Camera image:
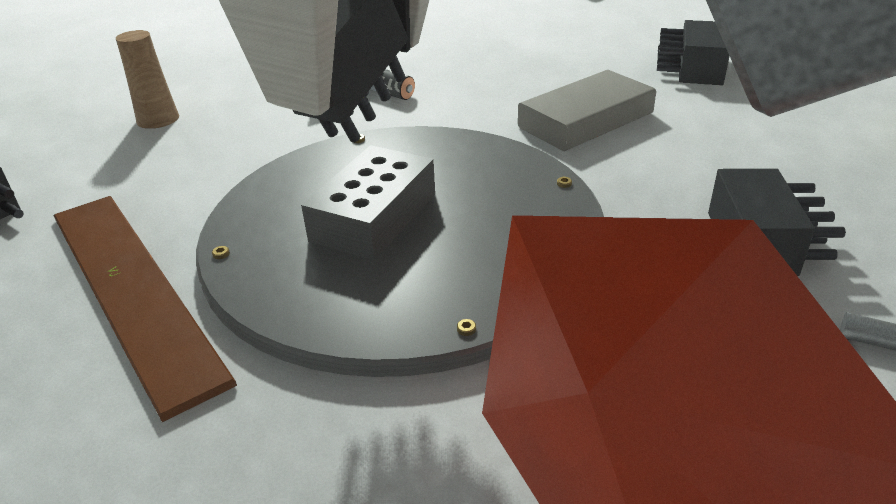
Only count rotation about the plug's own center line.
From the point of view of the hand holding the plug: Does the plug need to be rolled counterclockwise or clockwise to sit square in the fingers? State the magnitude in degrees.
Counterclockwise, 8.3 deg
